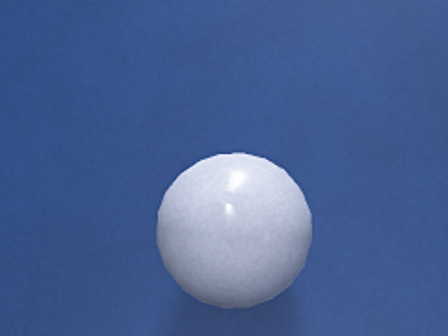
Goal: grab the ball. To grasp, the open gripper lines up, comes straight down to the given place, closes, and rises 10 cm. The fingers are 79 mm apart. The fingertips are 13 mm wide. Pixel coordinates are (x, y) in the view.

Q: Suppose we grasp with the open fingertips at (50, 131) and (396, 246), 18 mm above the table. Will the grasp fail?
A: No.
